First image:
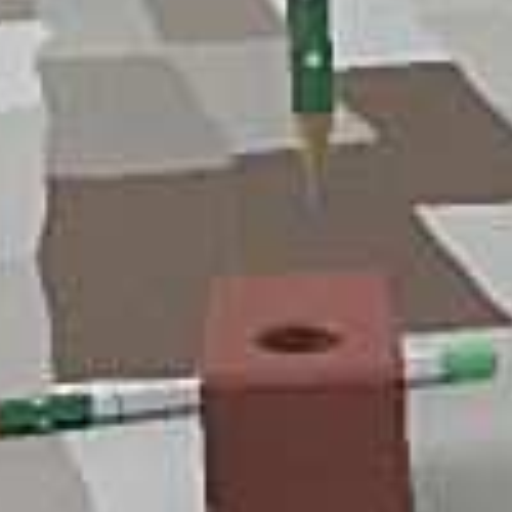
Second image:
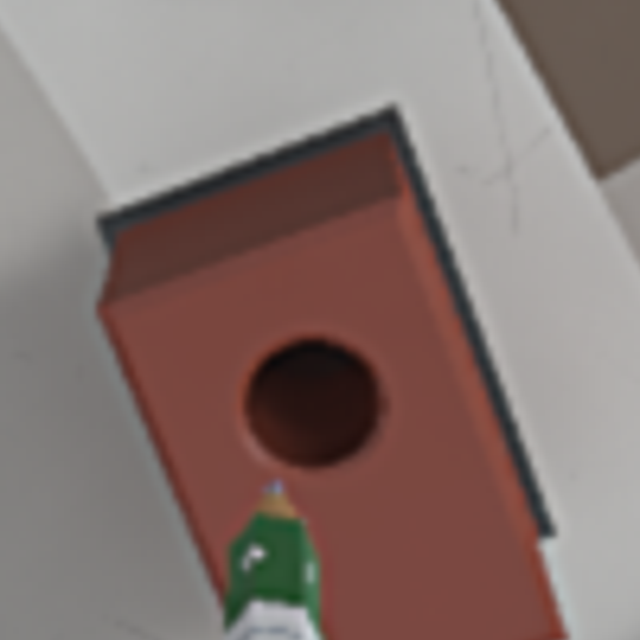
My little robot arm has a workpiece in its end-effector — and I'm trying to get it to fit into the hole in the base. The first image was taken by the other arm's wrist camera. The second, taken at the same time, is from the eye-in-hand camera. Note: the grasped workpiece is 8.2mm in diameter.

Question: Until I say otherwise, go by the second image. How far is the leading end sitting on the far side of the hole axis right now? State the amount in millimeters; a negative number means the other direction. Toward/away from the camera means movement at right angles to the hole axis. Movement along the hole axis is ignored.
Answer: +0.7
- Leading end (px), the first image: (318, 209)
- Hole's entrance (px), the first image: (300, 336)
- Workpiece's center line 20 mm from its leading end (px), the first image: (313, 96)
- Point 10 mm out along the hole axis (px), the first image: (298, 282)
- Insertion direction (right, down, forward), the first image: [0.07, 0.93, 0.36]
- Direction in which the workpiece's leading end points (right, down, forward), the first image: [0.07, 0.93, 0.36]
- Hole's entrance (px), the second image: (312, 407)
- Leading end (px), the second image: (273, 487)
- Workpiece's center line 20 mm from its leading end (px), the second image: (273, 561)
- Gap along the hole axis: 23.3 mm
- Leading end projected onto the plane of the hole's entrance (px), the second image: (274, 414)
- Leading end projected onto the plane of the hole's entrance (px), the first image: (323, 337)
